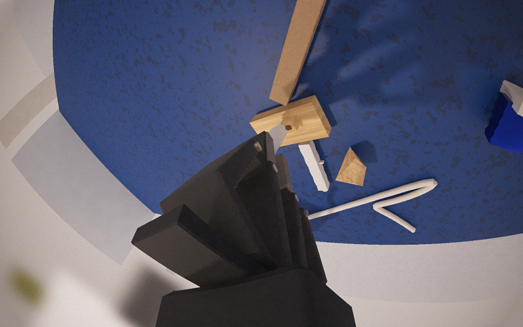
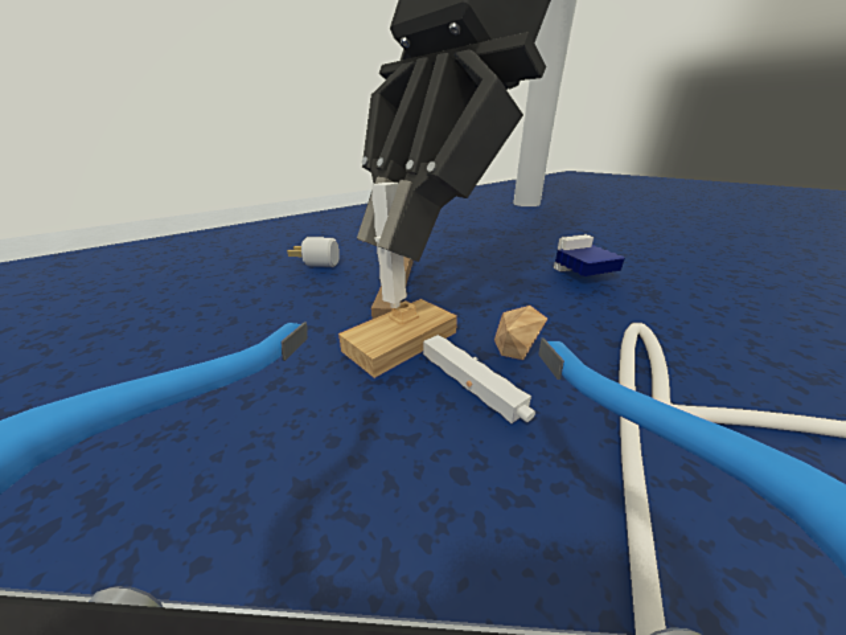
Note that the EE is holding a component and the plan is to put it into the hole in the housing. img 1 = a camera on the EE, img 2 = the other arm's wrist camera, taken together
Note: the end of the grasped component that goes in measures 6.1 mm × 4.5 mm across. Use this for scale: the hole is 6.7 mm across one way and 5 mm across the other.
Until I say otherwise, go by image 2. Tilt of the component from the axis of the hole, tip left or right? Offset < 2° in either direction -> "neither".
neither
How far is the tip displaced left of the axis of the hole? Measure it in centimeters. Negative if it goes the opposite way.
0.53
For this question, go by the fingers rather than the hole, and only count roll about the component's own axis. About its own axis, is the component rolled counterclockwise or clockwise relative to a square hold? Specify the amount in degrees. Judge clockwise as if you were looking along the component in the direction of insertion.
Can't tell exactly from this view: somewhere between 19.0° clockwise and 22.0° counterclockwise. I'd look again from closer, or from another side.
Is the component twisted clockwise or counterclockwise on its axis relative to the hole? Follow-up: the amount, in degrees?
Unclear from this view: probably between 7.0° counterclockwise and 48.0° counterclockwise. I'd look again from closer, or from another side.
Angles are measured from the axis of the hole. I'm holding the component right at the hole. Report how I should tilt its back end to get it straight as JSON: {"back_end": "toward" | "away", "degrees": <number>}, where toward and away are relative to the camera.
{"back_end": "toward", "degrees": 1.8}
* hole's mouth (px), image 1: (288, 127)
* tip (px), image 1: (281, 127)
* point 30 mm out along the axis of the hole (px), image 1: (274, 152)
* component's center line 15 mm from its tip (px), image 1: (274, 137)
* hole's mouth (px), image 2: (403, 306)
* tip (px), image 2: (395, 306)
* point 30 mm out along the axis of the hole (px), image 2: (401, 260)
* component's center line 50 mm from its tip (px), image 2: (388, 224)
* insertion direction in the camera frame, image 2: [0.01, 0.87, 0.49]
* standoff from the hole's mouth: 0.06 cm
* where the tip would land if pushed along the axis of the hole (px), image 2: (395, 307)
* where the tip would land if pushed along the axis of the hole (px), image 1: (282, 126)
